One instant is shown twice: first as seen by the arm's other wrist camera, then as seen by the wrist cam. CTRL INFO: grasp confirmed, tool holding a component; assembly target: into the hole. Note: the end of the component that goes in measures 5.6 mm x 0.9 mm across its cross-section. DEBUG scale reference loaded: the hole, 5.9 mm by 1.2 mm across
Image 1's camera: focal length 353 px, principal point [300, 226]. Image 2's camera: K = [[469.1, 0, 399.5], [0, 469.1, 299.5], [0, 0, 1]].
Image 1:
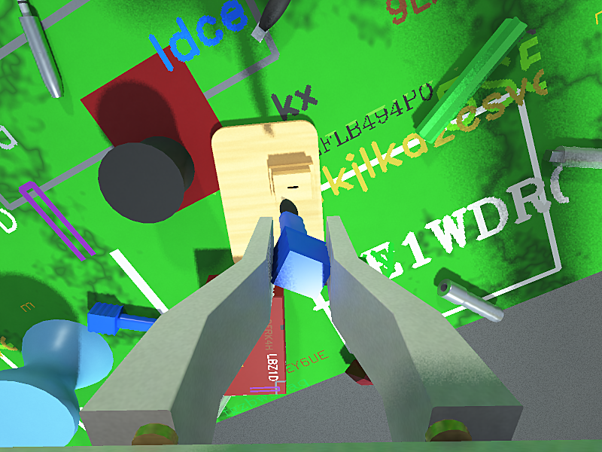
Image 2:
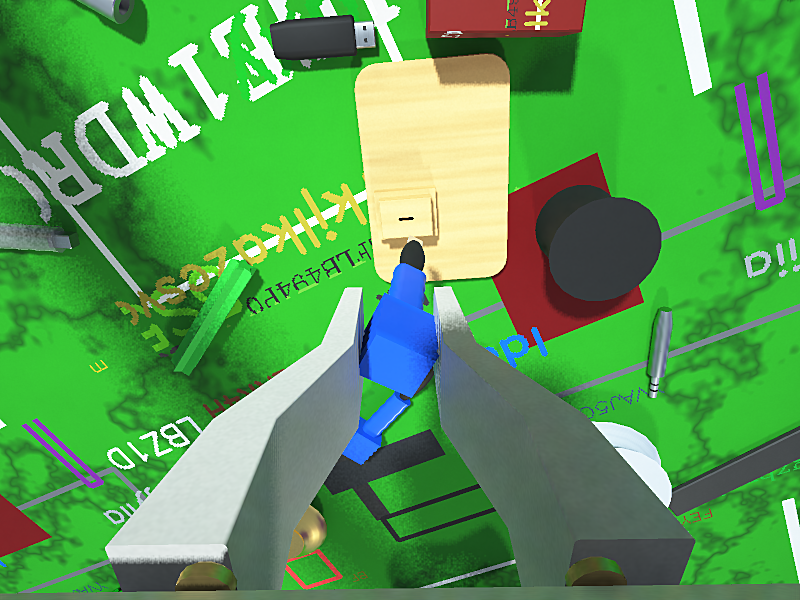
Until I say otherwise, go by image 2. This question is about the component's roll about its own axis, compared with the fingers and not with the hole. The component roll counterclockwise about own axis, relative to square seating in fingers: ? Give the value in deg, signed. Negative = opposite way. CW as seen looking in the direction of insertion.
-26
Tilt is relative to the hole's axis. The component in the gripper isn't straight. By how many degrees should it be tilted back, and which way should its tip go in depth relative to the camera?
3°, tip away from the camera
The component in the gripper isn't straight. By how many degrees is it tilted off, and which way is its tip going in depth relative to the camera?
3°, tip toward the camera
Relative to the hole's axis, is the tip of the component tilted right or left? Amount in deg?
Right, 4°
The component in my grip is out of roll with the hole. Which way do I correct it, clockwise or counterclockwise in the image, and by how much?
Counterclockwise, by 31°.
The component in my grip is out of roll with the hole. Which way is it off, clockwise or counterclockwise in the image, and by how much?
Clockwise, by 31°.
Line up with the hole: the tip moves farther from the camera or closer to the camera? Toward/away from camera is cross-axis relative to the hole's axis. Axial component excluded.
Closer
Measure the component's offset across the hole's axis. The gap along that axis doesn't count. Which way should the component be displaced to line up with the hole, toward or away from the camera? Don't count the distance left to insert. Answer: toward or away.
toward
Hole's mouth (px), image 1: [293, 187]
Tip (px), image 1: [286, 199]
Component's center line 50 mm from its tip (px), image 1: [296, 242]
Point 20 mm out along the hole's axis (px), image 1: [293, 200]
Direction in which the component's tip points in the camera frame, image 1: [-0.11, -0.36, 0.93]
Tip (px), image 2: [415, 239]
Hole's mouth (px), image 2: [406, 218]
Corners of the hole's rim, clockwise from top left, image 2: [398, 218], [413, 216], [413, 219], [398, 221]
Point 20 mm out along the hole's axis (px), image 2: [405, 235]
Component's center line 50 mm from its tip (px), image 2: [403, 312]
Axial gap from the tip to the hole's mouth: 20.7 mm
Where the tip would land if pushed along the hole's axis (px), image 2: [415, 221]
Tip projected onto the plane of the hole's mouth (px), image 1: [286, 185]
